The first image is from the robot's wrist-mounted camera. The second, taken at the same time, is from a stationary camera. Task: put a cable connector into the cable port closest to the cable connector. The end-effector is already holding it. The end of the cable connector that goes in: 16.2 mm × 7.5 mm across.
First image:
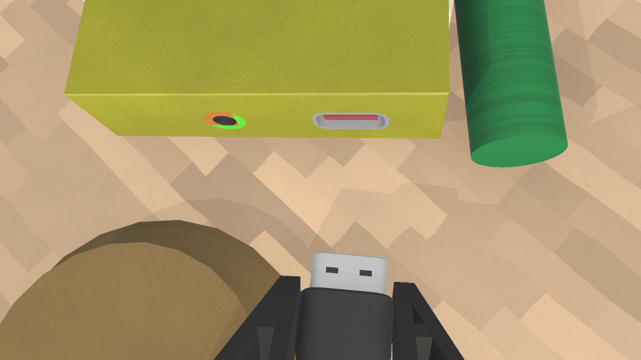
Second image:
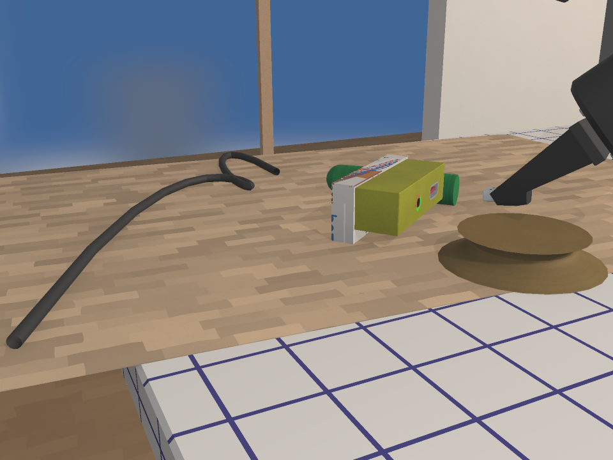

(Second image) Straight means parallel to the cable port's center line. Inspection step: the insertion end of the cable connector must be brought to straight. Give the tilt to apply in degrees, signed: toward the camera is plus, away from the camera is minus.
3°
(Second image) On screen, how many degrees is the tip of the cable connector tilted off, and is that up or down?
6°, down
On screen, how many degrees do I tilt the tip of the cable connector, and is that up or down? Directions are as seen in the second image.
6°, up
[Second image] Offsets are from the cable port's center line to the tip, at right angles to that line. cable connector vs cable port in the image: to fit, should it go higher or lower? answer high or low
low
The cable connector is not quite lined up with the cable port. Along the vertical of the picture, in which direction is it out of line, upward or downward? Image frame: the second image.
Upward
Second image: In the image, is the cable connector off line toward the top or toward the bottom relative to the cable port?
Toward the top
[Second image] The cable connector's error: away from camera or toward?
Away from the camera.
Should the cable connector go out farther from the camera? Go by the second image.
No
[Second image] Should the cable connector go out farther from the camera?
No
